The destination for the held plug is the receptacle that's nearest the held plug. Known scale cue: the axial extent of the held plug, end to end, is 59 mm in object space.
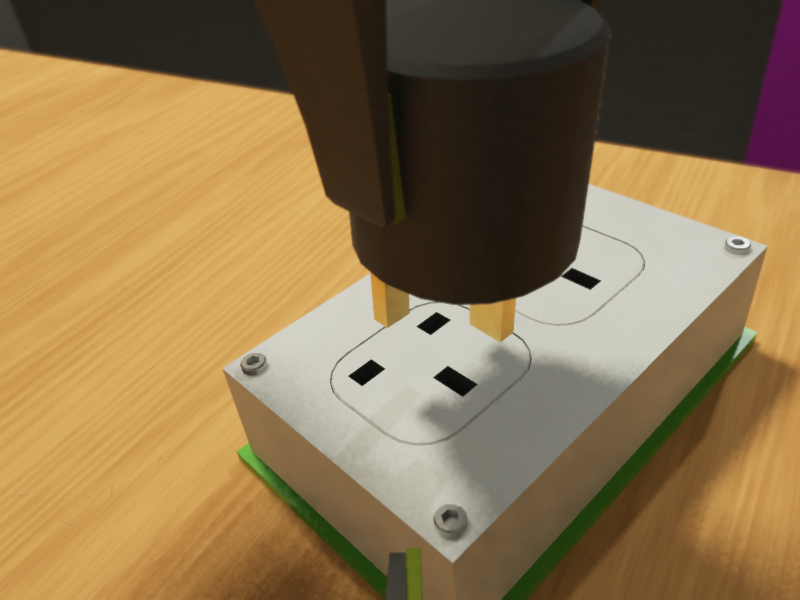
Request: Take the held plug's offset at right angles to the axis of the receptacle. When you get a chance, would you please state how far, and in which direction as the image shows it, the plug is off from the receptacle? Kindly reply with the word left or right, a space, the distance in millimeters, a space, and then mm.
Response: right 7.7 mm

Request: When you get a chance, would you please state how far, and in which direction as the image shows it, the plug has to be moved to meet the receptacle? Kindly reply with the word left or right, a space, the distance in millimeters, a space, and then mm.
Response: left 7.7 mm

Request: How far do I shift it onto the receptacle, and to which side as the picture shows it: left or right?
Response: 7.7 mm to the left

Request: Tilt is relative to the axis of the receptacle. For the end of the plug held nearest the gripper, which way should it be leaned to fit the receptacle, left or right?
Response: left

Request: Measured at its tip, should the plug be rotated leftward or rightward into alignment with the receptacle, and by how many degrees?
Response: Rightward, 3°

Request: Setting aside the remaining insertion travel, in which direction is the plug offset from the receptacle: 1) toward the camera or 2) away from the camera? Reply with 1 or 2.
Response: 1
